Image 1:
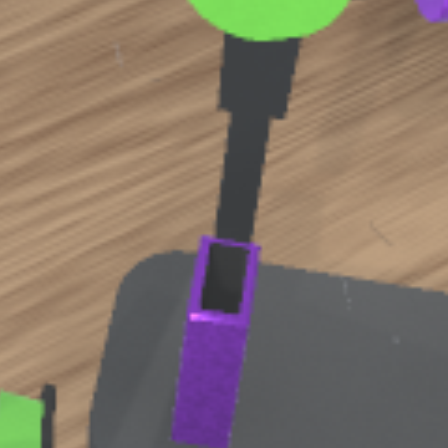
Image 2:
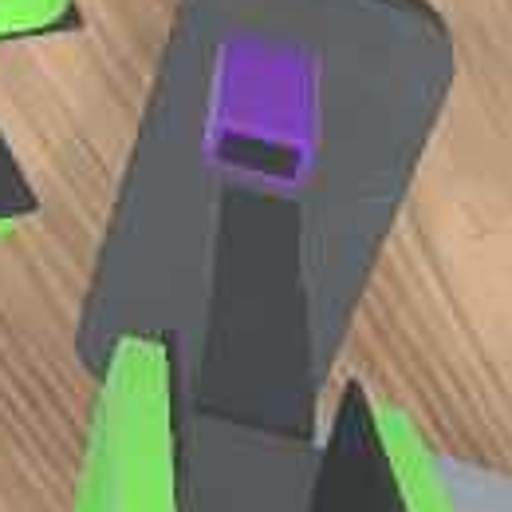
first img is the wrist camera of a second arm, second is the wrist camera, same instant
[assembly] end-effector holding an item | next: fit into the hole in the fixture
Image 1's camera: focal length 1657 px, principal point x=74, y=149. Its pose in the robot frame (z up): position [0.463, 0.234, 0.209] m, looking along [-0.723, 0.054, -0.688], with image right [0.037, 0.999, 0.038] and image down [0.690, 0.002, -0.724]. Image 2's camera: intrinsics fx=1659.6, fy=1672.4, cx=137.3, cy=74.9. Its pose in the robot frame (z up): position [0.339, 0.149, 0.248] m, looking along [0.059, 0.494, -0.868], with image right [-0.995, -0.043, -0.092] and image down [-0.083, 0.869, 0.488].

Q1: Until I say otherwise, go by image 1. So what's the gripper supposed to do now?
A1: It's lined up and straight, so guide it straight in.
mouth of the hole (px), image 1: x=224, y=277
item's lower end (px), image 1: x=237, y=210
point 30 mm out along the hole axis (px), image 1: x=254, y=83
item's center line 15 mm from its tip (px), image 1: x=252, y=110
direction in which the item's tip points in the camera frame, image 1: [-0.04, 0.73, 0.69]
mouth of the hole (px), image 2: x=259, y=155
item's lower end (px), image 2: x=256, y=205
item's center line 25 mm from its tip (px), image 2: x=249, y=334
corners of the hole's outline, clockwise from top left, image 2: x=224, y=128, x=305, y=151, x=293, y=181, x=213, y=158
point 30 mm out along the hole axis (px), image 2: x=251, y=297
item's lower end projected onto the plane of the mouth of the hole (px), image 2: x=258, y=156
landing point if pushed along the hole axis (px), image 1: x=227, y=278
